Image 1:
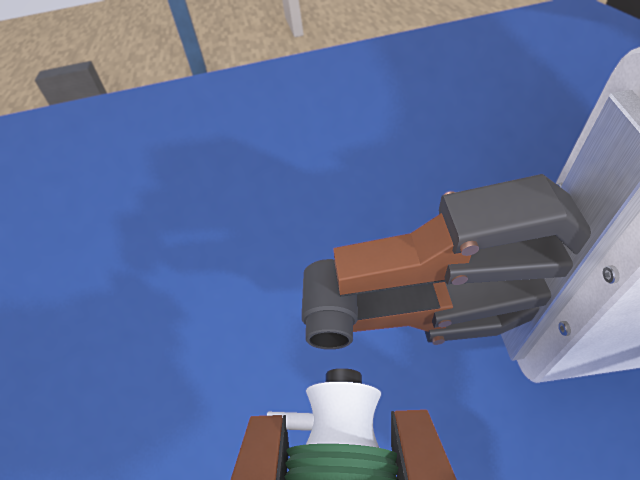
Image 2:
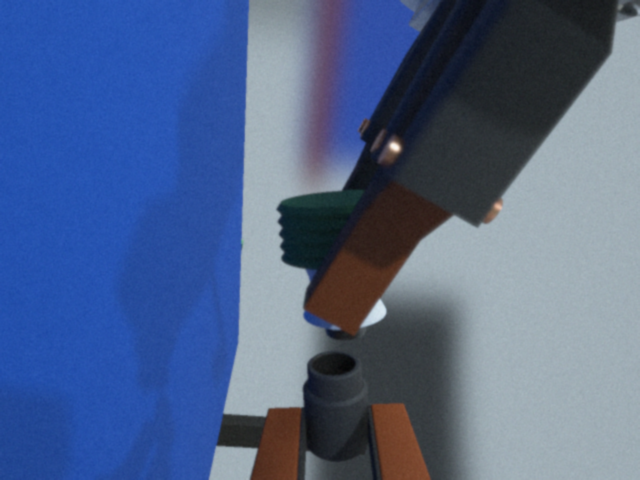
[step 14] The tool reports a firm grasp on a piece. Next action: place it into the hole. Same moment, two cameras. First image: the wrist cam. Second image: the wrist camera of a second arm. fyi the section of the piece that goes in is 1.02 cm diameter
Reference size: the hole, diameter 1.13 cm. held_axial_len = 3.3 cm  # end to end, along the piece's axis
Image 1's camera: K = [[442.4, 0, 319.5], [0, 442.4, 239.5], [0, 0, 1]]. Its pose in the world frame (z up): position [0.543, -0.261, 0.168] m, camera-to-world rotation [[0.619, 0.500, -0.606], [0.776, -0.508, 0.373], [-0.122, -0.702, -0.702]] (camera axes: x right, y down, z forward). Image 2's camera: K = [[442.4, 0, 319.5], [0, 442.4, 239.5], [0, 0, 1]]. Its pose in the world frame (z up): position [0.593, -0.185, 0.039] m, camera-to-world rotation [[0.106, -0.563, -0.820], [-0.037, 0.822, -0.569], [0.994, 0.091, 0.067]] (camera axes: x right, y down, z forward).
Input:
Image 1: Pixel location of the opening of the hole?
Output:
(329, 340)
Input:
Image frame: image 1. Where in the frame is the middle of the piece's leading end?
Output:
(343, 373)
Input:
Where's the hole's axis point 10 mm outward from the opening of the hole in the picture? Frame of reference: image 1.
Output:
(328, 373)
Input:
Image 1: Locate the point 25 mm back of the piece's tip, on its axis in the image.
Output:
(341, 475)
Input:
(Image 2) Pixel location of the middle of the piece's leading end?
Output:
(345, 331)
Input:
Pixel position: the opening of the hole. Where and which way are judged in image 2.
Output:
(333, 363)
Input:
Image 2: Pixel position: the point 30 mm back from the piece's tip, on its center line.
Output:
(337, 212)
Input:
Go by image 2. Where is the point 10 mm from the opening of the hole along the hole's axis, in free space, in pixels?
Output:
(332, 328)
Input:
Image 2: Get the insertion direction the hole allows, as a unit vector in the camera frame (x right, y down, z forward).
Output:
[0.05, 0.97, 0.26]
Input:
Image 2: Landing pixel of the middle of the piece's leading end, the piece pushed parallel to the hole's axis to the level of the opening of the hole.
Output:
(347, 371)
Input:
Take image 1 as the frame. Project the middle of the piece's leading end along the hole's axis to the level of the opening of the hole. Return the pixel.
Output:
(343, 336)
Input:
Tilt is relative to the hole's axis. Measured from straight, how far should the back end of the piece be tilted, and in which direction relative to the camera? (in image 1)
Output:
1.8°, toward the camera
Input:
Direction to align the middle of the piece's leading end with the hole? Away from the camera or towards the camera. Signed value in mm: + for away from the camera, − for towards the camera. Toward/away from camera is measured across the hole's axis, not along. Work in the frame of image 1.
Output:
3.5
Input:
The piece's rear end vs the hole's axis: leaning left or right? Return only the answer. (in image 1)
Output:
left
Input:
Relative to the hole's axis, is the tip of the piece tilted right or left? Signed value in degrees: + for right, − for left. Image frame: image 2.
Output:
1.7
